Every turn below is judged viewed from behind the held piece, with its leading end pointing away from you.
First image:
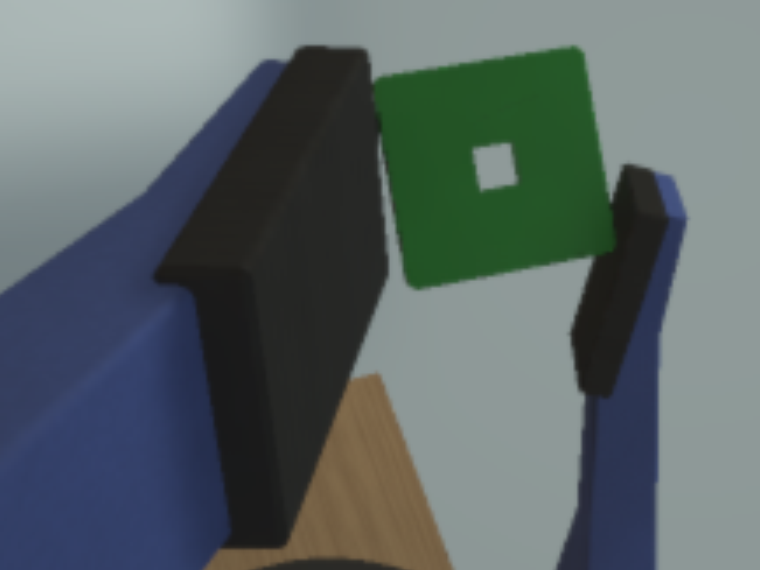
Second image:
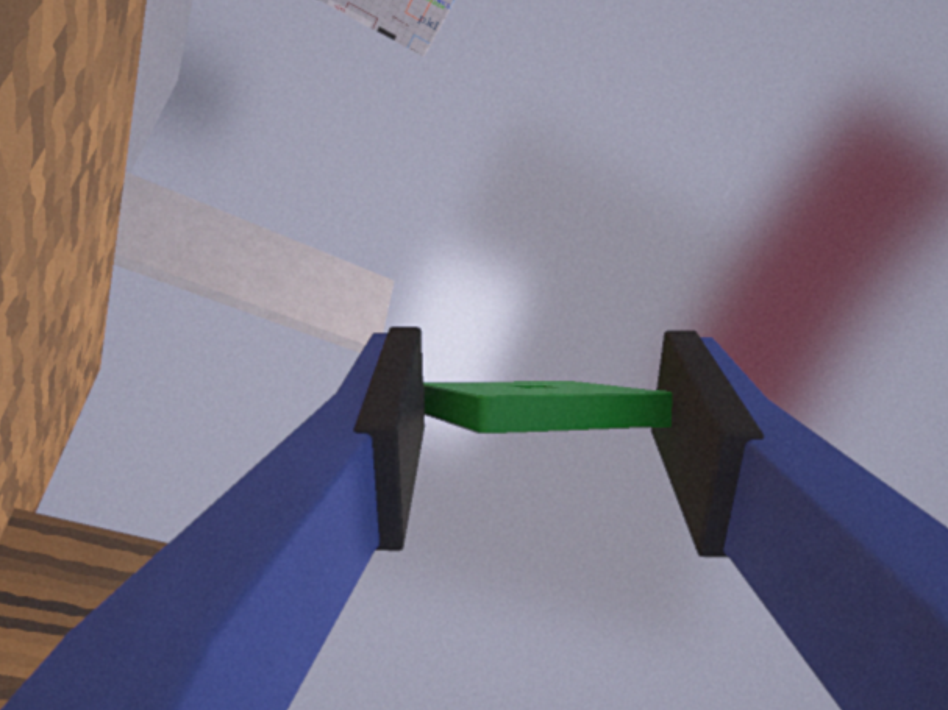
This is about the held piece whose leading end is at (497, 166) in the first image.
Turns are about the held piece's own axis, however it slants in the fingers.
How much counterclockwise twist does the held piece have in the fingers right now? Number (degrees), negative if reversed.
-23
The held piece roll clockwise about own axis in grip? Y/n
yes
